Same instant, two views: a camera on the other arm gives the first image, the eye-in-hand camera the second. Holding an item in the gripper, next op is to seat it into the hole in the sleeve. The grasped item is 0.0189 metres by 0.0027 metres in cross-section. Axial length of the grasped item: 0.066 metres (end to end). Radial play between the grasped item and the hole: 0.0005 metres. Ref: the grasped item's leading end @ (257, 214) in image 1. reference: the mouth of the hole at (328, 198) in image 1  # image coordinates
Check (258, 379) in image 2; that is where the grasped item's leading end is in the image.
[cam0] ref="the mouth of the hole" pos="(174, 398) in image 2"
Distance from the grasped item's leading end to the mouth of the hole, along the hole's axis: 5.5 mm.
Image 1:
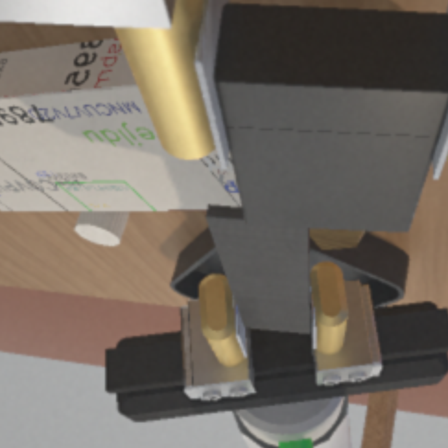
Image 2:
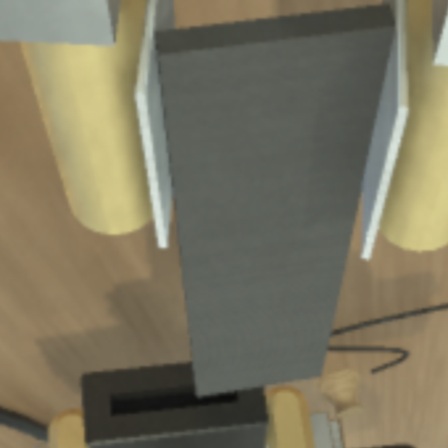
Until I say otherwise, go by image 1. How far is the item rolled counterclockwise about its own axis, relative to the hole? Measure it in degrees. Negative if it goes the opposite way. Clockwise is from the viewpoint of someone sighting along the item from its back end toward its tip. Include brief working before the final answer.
Across its tip, its midline runs from (206, 210) to (308, 219)
Matched to the hole, that would run from (206, 212) to (308, 217)
So it's rolled about 3° counterclockwise
=> 3

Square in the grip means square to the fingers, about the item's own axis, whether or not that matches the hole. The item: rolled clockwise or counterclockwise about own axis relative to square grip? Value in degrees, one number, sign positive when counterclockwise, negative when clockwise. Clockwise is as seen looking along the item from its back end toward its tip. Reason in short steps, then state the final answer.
Across its tip, its midline runs from (206, 210) to (308, 219)
Square in the fingers, that would run from (205, 220) to (308, 209)
So it's rolled about 13° counterclockwise
=> 13
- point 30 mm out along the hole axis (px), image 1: (325, 267)
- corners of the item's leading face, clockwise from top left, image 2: (194, 380), (317, 361), (321, 377), (197, 397)
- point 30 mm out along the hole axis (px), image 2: (156, 302)
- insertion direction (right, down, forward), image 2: [-0.03, 0.35, 0.94]
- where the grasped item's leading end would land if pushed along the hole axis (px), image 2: (257, 393)
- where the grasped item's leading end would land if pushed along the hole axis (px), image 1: (254, 199)
